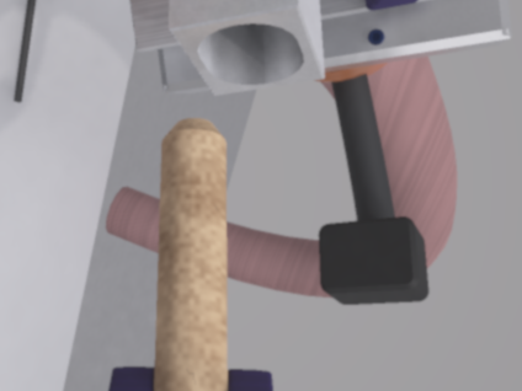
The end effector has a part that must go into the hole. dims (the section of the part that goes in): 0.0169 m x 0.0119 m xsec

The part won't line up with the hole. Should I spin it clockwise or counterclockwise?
Spin it 16° counterclockwise.
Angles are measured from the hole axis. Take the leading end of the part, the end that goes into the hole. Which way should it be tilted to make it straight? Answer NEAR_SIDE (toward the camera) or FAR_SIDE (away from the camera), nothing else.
NEAR_SIDE
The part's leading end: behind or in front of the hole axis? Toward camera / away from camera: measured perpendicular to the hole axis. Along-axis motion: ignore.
Behind
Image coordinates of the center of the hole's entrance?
(251, 56)
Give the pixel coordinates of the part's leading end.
(194, 130)
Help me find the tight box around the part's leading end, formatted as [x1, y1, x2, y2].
[175, 117, 213, 141]
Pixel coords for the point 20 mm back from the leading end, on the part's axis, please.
(193, 230)
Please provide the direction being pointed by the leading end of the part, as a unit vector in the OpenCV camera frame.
[0.04, -0.93, 0.38]
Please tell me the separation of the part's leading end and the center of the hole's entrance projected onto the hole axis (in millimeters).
10
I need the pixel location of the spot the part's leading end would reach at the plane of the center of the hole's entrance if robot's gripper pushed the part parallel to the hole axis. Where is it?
(194, 82)
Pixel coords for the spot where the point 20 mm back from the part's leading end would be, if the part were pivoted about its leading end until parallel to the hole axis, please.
(195, 232)
